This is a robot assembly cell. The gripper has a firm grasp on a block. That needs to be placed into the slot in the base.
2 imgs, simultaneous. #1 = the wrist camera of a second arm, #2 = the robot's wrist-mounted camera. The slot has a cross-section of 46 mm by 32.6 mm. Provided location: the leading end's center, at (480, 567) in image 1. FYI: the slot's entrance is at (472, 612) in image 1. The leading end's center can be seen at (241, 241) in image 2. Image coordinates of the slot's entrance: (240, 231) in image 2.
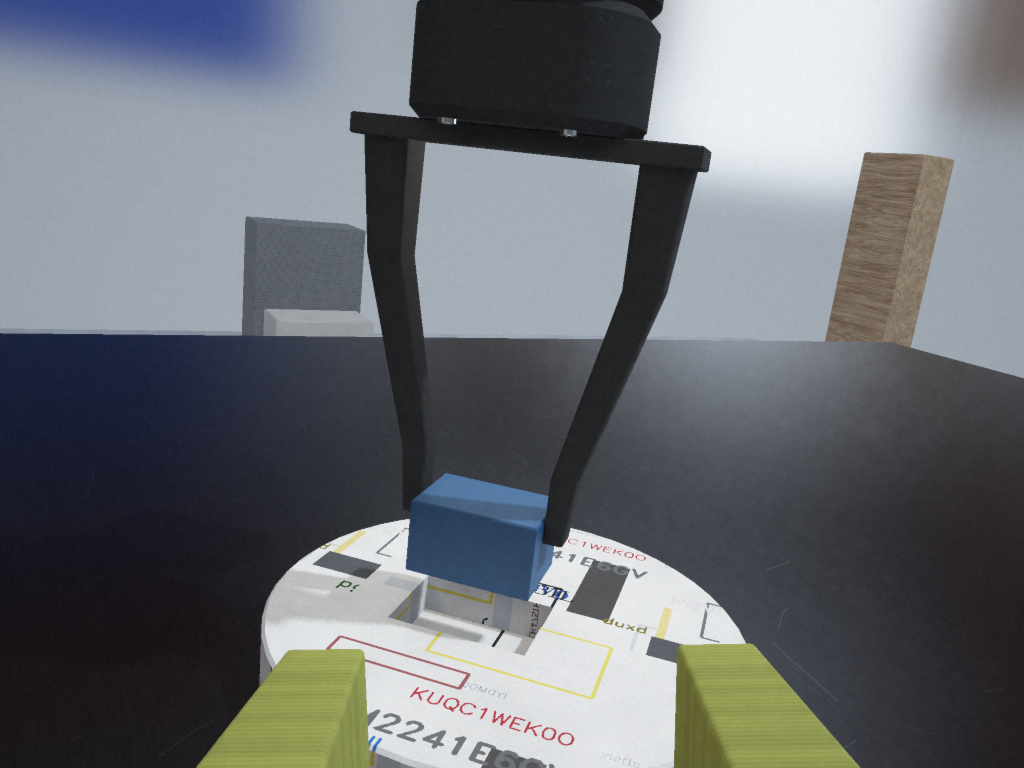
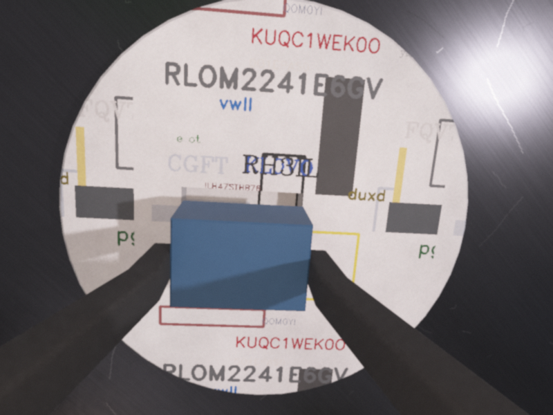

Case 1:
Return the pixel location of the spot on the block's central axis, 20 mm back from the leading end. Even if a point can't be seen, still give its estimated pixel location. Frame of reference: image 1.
(486, 511)
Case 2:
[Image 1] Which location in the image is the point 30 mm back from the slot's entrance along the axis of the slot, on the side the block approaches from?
(482, 528)
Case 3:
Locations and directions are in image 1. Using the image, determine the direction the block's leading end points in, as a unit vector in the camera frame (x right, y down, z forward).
[-0.11, 0.96, 0.25]
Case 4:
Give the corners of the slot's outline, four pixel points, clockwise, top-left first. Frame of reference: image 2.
(181, 186), (302, 193), (296, 272), (180, 268)
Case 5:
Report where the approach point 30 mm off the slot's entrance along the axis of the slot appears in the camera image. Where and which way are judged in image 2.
(239, 258)
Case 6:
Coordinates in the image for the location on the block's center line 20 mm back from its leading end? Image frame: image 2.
(240, 262)
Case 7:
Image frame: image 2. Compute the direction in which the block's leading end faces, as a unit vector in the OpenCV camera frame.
[-0.06, -0.23, 0.97]
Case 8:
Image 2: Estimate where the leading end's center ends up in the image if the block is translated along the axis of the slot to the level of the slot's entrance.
(242, 228)
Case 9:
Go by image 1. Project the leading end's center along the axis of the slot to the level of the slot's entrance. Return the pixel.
(475, 611)
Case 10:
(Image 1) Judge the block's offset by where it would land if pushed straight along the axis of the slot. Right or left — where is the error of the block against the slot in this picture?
Right
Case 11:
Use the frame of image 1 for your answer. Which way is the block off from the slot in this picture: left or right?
right
